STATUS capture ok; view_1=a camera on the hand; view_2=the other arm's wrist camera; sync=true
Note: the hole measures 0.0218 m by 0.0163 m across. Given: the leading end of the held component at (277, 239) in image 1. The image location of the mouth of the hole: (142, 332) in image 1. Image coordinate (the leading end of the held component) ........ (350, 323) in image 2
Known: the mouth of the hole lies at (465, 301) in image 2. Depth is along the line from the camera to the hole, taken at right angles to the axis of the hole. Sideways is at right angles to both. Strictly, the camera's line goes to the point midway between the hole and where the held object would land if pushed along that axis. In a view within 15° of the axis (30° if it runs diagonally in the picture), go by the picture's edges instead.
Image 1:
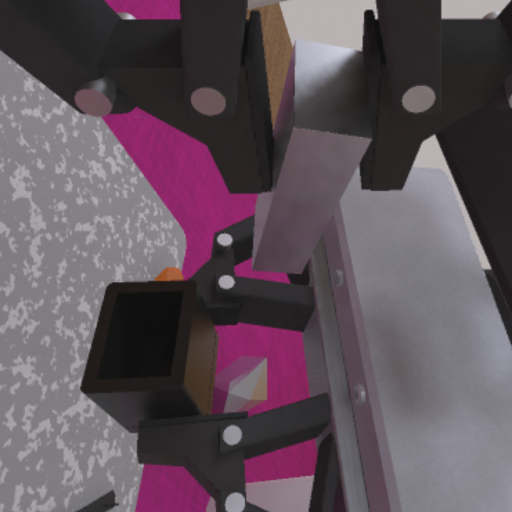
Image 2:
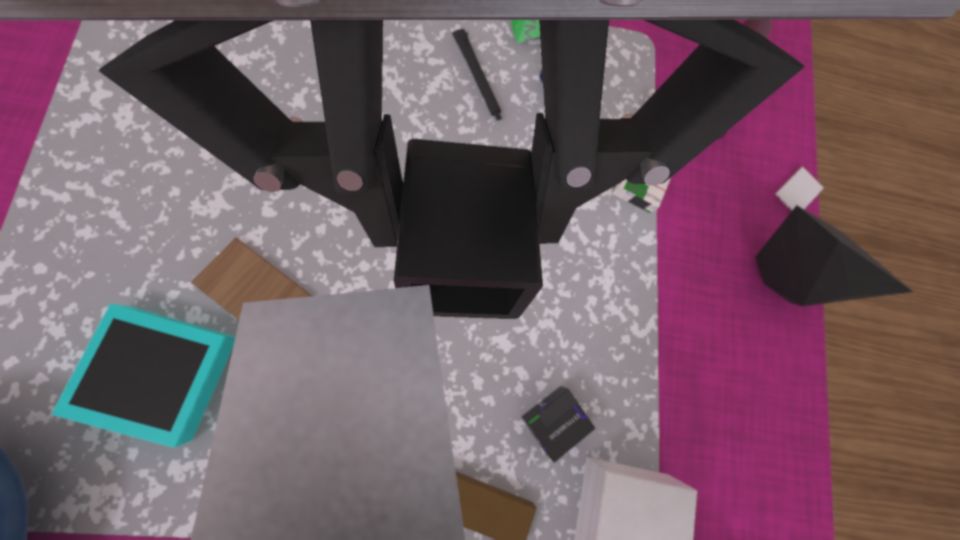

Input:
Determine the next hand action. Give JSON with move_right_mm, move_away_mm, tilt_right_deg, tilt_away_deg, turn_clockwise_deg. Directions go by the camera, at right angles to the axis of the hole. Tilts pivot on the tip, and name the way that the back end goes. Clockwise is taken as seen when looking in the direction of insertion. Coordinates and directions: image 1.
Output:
{"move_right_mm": -36.0, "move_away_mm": -1.5, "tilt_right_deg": -9, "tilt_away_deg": 14, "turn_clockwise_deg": 0}
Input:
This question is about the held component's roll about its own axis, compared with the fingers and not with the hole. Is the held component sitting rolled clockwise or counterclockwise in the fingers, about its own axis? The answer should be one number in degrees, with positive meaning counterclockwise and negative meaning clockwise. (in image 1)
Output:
-1.1
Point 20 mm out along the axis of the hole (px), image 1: (114, 291)
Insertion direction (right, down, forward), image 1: [-0.03, 0.60, 0.80]
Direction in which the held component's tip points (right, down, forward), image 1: [-0.27, 0.45, 0.85]
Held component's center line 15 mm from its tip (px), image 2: (348, 479)
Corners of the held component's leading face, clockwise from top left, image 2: (243, 302), (428, 284), (428, 338), (281, 356)
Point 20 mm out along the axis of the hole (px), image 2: (463, 401)
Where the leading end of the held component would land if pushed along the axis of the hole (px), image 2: (367, 206)
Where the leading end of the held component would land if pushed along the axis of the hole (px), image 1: (282, 272)
